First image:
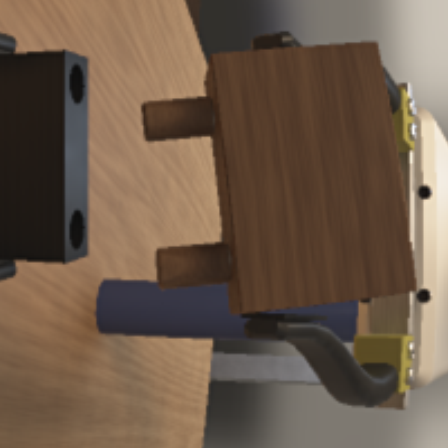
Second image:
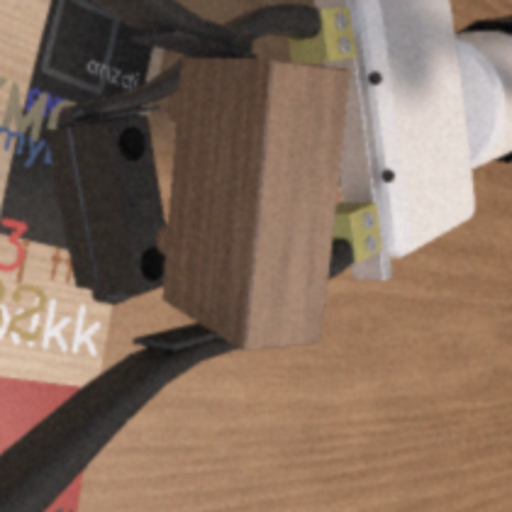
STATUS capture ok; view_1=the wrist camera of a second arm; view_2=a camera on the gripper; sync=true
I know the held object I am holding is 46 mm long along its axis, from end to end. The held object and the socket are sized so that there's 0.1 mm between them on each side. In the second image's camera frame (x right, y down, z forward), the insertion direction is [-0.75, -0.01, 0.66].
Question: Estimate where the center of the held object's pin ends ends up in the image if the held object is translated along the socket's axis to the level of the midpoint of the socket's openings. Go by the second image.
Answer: (134, 175)

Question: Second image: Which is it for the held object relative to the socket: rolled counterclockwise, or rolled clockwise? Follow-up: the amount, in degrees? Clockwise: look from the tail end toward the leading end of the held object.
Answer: Clockwise, 12 deg

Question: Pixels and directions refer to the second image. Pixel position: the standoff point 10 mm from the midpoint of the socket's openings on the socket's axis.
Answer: (171, 204)

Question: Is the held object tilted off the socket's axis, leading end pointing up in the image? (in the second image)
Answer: Yes

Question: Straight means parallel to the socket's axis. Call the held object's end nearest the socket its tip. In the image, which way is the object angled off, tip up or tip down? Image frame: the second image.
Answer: Tip up

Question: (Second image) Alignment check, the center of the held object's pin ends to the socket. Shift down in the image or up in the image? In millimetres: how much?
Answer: Down, 6.7 mm

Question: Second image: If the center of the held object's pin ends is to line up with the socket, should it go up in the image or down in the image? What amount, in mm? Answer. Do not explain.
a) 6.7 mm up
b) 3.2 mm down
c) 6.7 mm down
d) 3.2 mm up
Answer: c

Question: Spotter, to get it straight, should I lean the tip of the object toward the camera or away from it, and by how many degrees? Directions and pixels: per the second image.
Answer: Toward the camera, 17°

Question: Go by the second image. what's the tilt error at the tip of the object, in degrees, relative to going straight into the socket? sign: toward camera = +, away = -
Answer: -17°

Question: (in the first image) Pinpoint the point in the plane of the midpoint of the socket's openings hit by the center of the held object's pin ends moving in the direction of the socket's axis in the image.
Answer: (78, 193)

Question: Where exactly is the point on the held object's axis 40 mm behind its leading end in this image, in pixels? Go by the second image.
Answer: (278, 203)

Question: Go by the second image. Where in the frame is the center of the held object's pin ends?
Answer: (177, 173)

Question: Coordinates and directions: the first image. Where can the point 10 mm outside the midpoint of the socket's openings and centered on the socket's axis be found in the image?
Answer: (127, 156)

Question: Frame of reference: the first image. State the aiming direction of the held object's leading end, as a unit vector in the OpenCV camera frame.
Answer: [-0.99, 0.09, 0.11]

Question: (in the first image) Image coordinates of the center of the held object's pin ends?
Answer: (150, 194)

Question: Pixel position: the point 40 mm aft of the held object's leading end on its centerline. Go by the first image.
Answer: (357, 173)

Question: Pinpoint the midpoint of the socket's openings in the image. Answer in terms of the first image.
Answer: (77, 156)

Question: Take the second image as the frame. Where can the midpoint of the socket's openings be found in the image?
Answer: (142, 204)

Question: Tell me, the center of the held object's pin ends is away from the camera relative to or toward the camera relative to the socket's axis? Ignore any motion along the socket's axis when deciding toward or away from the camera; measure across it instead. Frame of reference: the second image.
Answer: Toward

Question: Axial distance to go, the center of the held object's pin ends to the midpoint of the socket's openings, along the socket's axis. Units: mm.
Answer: 14.2 mm
